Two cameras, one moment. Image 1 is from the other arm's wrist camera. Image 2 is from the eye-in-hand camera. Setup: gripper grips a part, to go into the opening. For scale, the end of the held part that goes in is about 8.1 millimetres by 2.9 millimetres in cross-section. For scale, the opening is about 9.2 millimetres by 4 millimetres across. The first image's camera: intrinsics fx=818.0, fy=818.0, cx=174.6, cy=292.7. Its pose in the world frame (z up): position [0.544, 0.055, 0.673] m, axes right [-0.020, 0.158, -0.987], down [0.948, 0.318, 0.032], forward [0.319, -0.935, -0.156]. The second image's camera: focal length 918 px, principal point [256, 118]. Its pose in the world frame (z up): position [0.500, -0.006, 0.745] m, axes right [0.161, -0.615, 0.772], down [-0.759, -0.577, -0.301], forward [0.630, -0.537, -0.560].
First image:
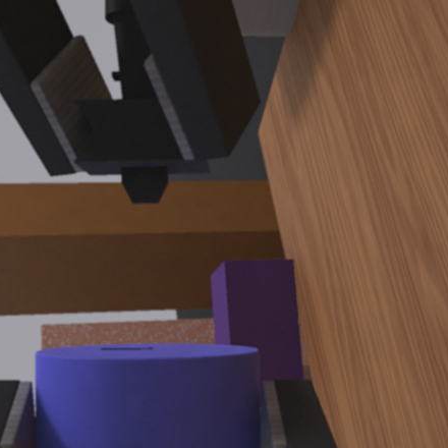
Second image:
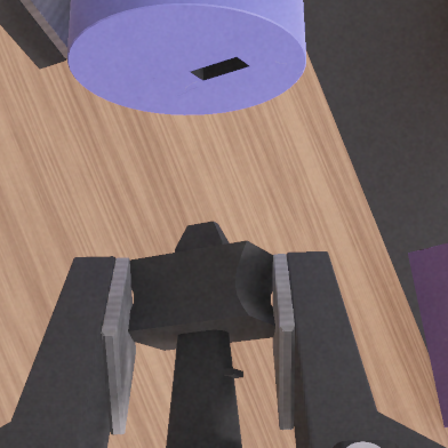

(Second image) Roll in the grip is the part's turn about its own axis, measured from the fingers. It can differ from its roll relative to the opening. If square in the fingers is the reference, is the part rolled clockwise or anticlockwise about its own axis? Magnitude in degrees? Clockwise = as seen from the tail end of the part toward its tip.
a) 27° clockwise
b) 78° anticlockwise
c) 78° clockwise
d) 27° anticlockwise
d
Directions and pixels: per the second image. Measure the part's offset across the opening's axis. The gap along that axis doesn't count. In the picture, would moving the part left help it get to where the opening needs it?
No
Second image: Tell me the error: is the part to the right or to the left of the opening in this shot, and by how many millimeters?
To the left, 2.9 millimeters
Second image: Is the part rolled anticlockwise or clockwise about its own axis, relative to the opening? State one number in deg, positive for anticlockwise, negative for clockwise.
-6
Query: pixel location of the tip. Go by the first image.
[145, 203]
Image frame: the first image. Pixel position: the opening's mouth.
[126, 348]
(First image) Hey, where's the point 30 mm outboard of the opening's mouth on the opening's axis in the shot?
[125, 179]
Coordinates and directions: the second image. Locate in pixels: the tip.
[202, 224]
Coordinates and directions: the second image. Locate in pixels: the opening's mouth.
[219, 69]
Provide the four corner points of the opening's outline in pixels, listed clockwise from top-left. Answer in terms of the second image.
[189, 71], [236, 56], [250, 66], [203, 80]
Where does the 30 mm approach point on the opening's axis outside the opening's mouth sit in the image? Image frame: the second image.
[222, 248]
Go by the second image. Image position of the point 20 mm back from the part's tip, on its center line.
[203, 357]
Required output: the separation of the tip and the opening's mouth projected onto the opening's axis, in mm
25.7
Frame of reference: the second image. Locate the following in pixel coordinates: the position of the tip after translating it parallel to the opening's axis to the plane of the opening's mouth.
[202, 74]
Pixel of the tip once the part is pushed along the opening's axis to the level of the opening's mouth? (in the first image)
[146, 348]
